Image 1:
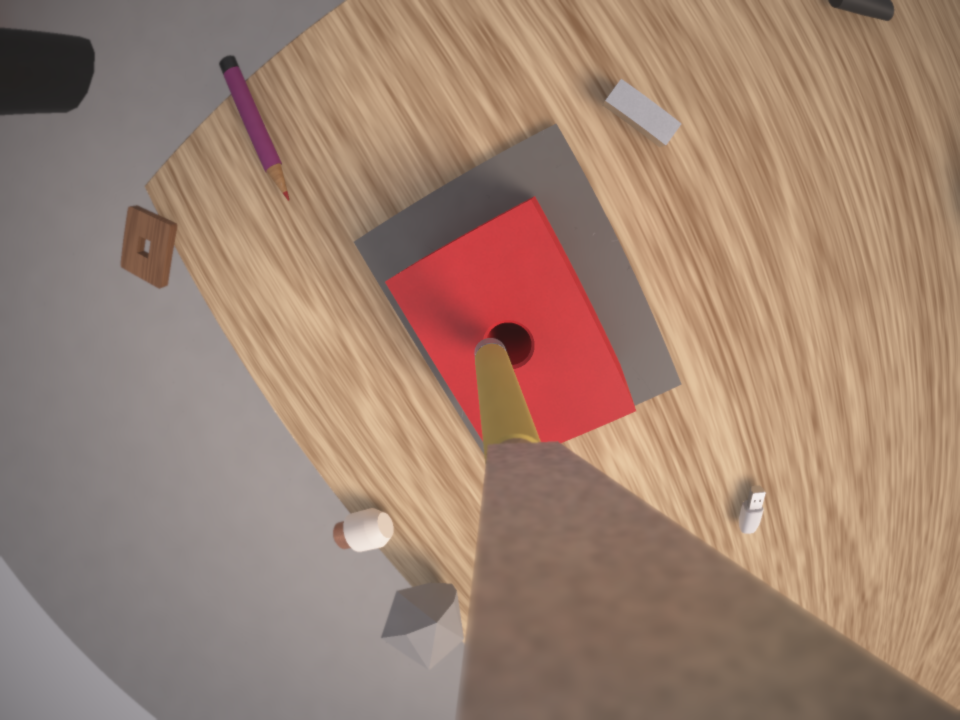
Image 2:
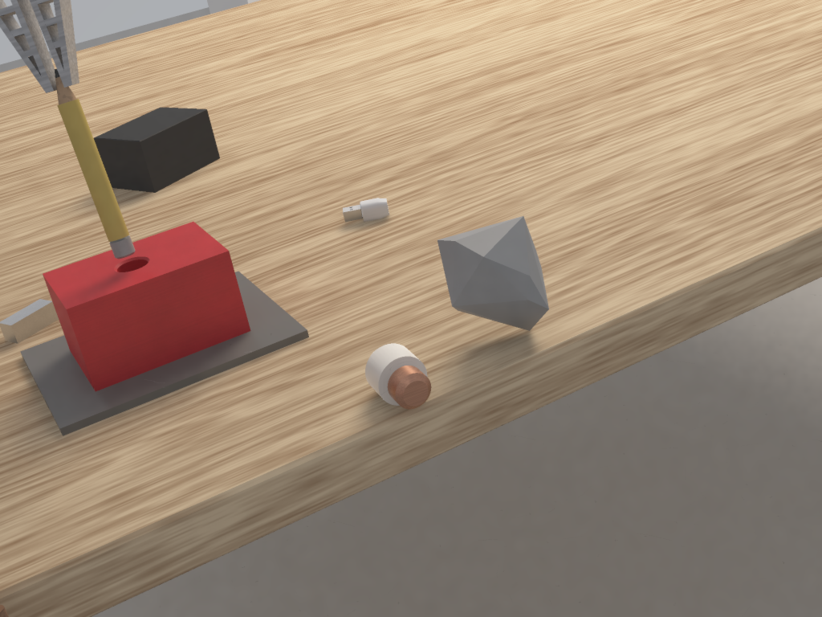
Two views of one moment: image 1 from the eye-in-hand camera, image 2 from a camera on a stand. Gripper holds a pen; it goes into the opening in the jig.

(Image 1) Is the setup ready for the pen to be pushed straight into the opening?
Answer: No. Tilt the pen's tail end 8 degrees left and 9 degrees away from the camera, pivoting on its leading end. Shift the pen 5.5 mm right. Then push it straight in.
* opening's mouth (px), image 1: (508, 345)
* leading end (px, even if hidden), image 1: (489, 352)
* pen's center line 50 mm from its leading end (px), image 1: (501, 401)
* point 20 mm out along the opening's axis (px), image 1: (503, 366)
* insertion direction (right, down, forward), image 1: [0.15, -0.37, 0.92]
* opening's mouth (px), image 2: (131, 264)
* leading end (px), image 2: (125, 255)
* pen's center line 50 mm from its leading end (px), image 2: (91, 163)
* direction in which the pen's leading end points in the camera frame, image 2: [0.29, 0.92, 0.26]
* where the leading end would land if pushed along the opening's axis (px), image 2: (129, 268)
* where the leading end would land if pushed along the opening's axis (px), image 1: (492, 345)
